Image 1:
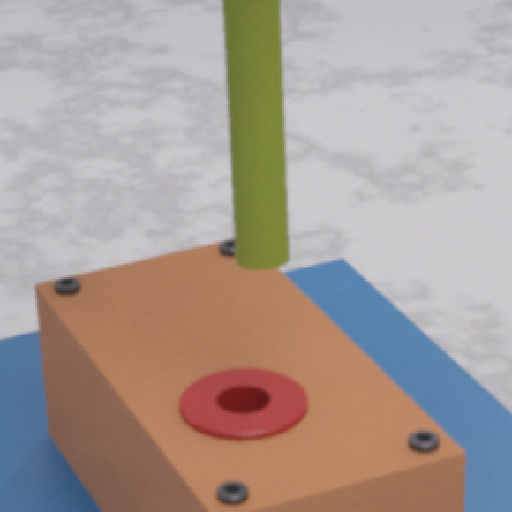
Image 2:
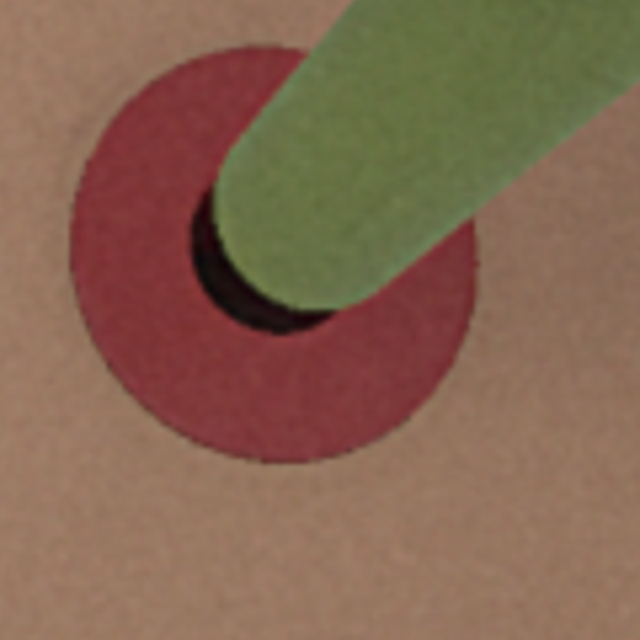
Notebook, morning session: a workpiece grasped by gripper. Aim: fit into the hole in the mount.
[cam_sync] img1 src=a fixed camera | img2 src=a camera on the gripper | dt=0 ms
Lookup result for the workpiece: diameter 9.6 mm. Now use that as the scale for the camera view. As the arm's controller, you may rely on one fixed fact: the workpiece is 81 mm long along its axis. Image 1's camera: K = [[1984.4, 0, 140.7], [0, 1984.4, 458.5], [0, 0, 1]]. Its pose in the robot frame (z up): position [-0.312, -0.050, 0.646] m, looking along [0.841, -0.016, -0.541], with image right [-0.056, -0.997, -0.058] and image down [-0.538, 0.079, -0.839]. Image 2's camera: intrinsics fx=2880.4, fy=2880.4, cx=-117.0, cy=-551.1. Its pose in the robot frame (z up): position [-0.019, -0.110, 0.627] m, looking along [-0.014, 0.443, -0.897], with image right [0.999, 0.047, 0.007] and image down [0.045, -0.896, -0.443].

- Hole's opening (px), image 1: [243, 399]
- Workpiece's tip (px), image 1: [262, 259]
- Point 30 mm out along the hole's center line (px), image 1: [238, 255]
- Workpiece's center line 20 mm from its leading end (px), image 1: [257, 152]
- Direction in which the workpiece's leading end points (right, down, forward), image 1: [0.07, 0.87, 0.48]
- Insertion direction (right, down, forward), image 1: [0.06, 0.84, 0.54]
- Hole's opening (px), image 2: [275, 245]
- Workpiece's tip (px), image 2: [312, 209]
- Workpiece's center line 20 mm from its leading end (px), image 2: [411, 111]
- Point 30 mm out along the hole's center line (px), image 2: [353, 127]
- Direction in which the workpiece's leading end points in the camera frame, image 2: [-0.08, 0.45, 0.89]
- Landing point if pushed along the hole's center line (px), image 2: [240, 315]
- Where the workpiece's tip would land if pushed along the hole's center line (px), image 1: [266, 403]
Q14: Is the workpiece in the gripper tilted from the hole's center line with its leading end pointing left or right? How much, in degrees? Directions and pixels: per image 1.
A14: 1° right
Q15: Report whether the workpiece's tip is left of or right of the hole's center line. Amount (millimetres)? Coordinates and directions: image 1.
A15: 4.3 mm right
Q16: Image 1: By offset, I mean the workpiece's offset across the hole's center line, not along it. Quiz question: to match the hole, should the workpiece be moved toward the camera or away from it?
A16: Away from it
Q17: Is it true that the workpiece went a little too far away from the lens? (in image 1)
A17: No
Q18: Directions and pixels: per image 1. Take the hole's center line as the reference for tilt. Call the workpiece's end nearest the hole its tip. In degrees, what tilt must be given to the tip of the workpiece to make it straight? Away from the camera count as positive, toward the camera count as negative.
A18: +4°
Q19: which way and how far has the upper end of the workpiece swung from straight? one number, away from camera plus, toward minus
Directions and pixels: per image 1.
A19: +4°
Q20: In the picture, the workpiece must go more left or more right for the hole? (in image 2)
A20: More right
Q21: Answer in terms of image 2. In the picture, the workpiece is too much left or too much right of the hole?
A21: Too much left
